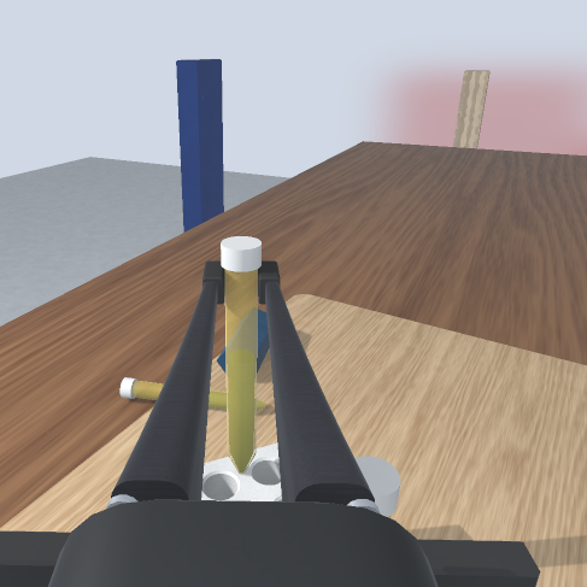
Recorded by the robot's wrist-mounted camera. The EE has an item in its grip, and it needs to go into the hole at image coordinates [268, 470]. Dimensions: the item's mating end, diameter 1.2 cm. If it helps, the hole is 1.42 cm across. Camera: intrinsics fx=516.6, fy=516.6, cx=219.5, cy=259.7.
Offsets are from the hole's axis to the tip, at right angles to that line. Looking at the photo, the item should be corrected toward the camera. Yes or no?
No

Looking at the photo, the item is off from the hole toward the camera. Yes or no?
Yes

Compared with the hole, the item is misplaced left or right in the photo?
Left

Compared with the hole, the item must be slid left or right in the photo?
Right

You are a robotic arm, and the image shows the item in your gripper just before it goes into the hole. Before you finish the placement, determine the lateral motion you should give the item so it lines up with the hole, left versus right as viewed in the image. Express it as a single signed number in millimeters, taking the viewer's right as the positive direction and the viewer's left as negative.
+11 mm
